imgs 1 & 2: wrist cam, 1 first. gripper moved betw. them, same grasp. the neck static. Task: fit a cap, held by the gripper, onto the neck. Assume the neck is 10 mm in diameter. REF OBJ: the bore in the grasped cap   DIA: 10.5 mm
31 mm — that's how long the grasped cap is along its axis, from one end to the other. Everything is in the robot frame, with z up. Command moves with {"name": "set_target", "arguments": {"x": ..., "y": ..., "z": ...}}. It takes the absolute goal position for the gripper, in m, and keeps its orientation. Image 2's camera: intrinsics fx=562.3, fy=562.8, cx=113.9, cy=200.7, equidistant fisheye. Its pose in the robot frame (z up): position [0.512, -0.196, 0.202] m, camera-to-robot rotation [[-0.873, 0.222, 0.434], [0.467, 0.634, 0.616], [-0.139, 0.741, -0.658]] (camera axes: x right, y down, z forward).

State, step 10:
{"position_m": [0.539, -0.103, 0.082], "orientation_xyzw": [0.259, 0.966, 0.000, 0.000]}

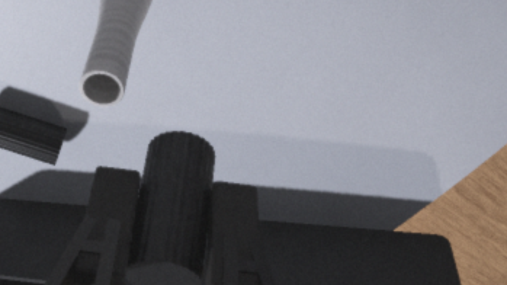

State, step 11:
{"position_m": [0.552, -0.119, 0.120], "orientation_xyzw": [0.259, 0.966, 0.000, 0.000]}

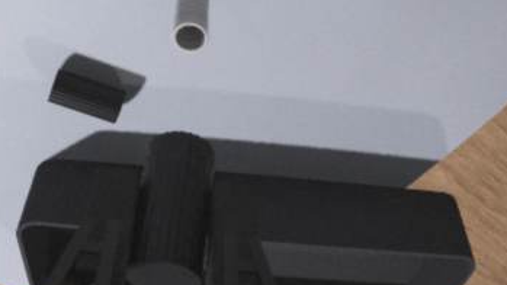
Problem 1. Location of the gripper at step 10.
[0.539, -0.103, 0.082]
